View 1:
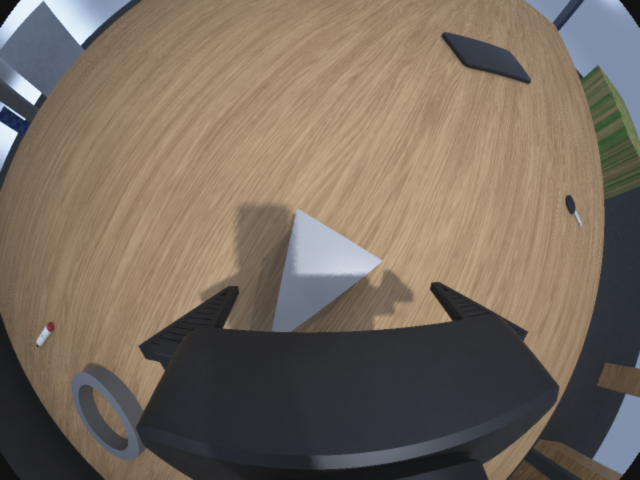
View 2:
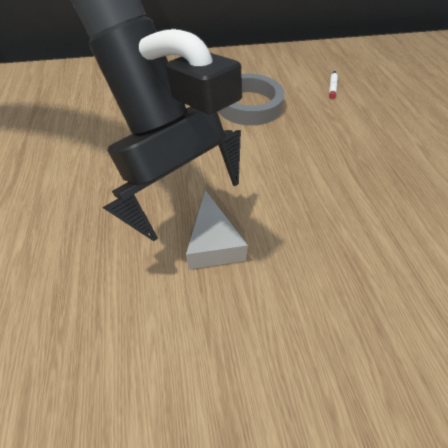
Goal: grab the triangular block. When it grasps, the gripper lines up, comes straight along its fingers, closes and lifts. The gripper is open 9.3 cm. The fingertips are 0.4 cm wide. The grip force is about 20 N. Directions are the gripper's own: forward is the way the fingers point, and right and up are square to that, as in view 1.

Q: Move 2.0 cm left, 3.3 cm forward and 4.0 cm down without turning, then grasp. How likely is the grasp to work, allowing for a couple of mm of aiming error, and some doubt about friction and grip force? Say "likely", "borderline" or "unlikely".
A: likely

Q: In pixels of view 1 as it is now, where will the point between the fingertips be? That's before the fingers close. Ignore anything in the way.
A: (300, 313)
